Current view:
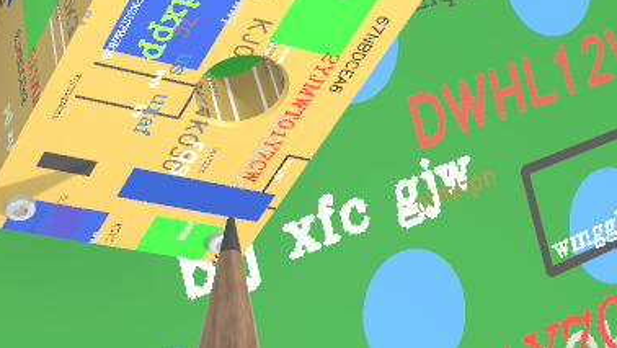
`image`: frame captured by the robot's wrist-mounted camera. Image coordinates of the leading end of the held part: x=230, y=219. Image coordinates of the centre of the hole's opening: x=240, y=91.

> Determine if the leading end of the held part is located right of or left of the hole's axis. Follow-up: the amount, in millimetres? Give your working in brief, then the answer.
Leading end at x=230, y=219, hole at x=240, y=91
Gap along the axis ≈ 19.8 mm
Pushed straight in, it lands at x=203, y=114
Its miss has a component of 42.0 px left
Scale that way ≈ 6.88 px/mm
Offset = 42.0 / 6.88 = 6.1 mm
Answer: Left, 6.1 mm

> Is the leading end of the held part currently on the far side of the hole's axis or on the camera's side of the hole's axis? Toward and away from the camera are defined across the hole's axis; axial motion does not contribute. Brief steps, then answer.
Leading end at x=230, y=219, hole at x=240, y=91
Gap along the axis ≈ 19.8 mm
Pushed straight in, it lands at x=203, y=114
Its miss has a component of 11.2 px away from the camera
Scale that way ≈ 4.78 px/mm
Offset = 11.2 / 4.78 = 2.3 mm
Answer: Far side

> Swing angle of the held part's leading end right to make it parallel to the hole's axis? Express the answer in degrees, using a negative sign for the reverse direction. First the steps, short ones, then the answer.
Leading end at x=230, y=219
10 mm back along its center line: x=230, y=282
If it were straight, that would be at x=246, y=281
The difference has a component of 16.3 px left
At about 7.86 px/mm, that's 16.3 / 7.86 = 2.1 mm
Its rear end leans asin(2.1 / 10) = 12° that way, so its leading end points right
Answer: -12

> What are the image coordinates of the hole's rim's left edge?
x=196, y=104

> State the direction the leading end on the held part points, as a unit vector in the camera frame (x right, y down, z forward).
[0.01, -0.60, 0.80]

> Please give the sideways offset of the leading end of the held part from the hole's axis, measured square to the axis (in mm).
6.5 mm
